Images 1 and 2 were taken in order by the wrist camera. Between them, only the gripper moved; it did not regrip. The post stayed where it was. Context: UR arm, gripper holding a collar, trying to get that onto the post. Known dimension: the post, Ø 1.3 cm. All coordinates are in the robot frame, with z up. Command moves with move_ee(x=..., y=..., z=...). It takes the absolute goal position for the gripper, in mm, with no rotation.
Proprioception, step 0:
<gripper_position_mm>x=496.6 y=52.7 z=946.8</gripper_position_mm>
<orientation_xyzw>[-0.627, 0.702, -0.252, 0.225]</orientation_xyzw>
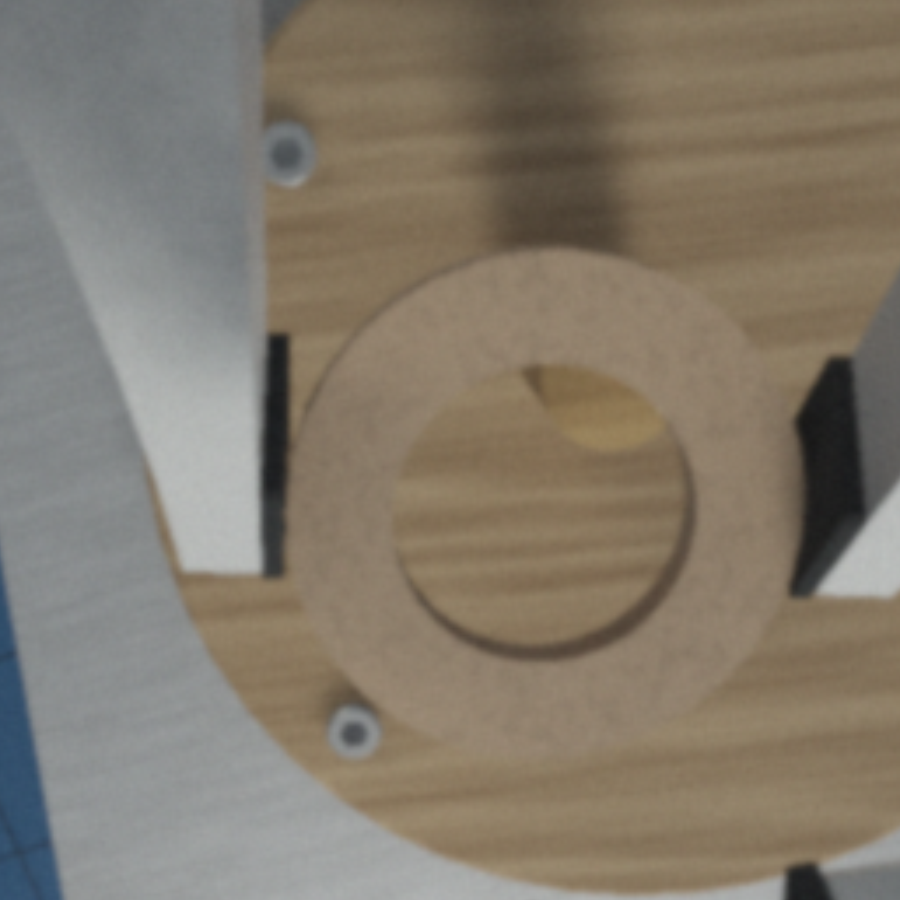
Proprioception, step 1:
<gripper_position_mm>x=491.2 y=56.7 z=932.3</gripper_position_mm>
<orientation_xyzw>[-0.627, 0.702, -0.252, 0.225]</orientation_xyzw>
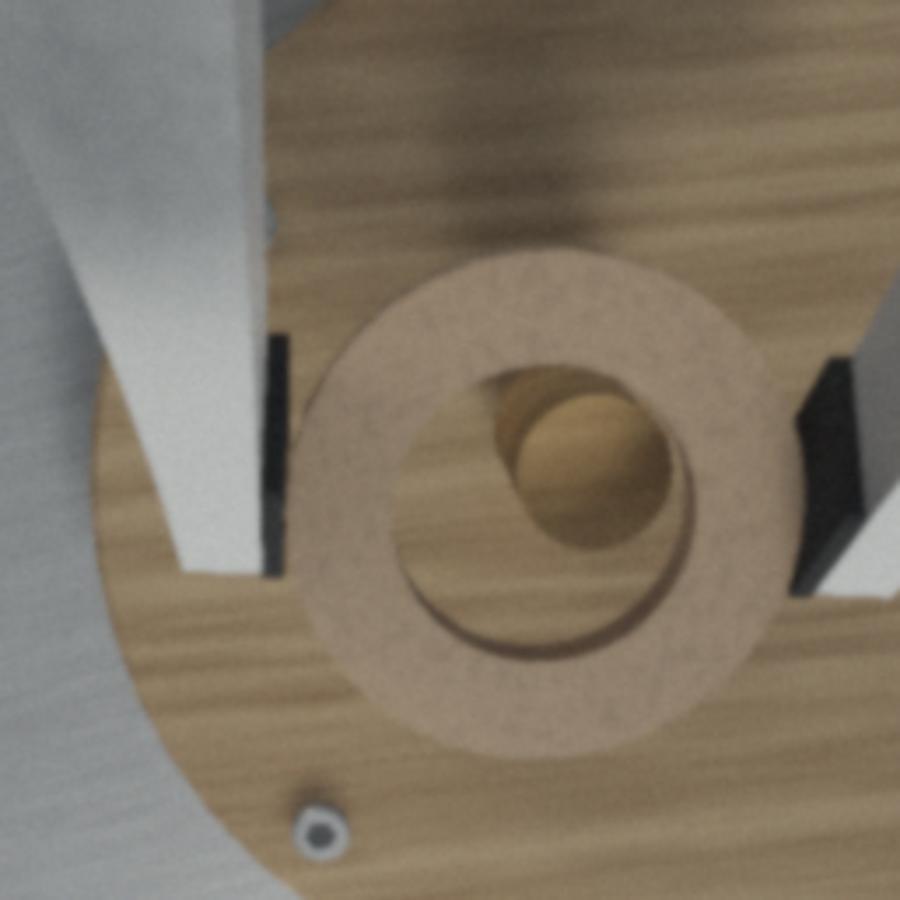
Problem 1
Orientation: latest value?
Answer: [-0.627, 0.702, -0.252, 0.225]
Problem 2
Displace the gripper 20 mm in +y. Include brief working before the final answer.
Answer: Now at x=491.2 y=56.7 z=932.3
Move by x=0.0 y=20.0 z=0.0
x: 491.2 + 0.0 = 491.2
y: 56.7 + 20.0 = 76.7
z: 932.3 + 0.0 = 932.3
Answer: move_ee(x=491.2, y=76.7, z=932.3)
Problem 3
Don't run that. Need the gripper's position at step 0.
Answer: x=496.6 y=52.7 z=946.8
